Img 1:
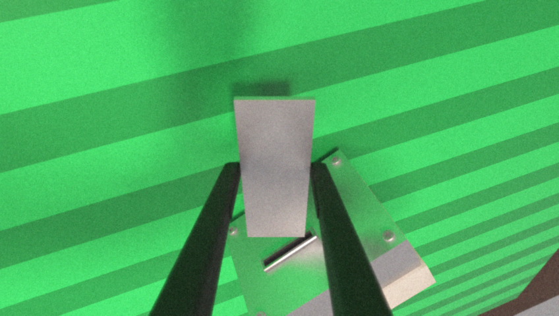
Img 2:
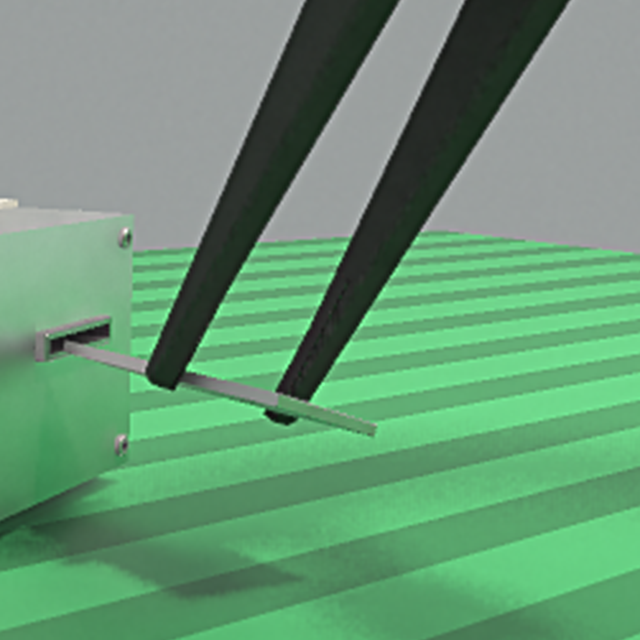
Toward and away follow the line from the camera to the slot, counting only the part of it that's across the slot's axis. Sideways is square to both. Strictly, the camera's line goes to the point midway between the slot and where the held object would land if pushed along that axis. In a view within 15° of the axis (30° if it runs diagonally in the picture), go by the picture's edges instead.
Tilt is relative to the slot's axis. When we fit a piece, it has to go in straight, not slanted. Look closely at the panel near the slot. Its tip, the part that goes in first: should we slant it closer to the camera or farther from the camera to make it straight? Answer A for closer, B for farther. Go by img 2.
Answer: A

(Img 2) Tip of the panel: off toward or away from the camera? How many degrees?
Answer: Away, 29°

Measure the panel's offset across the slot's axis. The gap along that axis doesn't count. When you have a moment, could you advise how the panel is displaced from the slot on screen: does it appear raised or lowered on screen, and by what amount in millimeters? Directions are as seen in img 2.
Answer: Lowered, 5 mm

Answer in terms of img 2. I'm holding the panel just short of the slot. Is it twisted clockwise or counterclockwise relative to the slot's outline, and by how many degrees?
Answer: Clockwise, 20 degrees.

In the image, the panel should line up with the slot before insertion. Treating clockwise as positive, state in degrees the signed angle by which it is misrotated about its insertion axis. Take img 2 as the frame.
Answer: +20°

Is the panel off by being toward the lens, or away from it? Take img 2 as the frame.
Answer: Away from the lens, 1 mm.

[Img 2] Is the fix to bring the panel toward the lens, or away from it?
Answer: Toward the lens, 1 mm.

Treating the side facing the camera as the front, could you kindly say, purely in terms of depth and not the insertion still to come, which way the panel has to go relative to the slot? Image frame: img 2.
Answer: Toward the front

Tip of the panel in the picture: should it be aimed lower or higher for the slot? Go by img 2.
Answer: lower

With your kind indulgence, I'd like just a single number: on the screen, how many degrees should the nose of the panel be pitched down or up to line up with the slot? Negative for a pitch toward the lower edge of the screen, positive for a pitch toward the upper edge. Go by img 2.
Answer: -5°

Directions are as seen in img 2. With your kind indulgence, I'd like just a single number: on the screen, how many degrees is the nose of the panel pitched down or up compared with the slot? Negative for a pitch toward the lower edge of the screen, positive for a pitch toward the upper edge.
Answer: +5°
